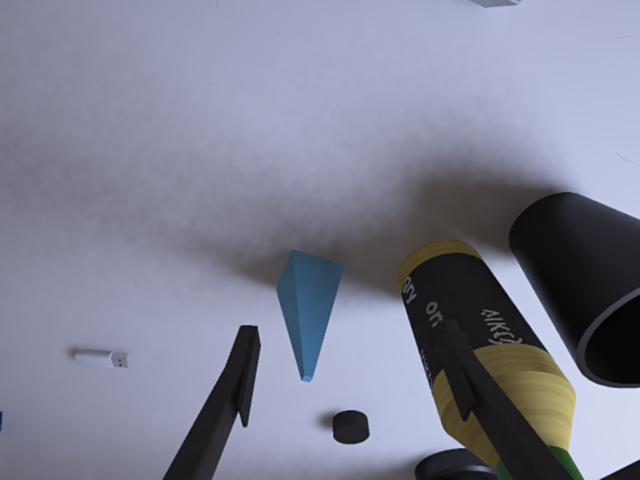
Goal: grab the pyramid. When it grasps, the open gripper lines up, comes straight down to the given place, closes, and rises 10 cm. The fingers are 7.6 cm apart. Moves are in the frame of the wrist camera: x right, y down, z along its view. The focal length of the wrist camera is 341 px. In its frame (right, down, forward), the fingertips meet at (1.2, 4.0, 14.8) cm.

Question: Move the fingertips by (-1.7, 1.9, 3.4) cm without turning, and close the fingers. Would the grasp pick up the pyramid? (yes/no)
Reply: yes

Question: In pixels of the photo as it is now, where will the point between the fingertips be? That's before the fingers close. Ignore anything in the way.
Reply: (309, 350)

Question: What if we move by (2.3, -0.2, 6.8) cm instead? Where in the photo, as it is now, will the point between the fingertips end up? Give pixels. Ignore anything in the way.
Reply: (375, 299)

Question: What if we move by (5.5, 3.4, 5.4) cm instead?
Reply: (432, 364)

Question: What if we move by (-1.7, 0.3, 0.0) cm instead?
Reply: (307, 338)

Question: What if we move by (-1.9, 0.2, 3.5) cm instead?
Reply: (305, 318)
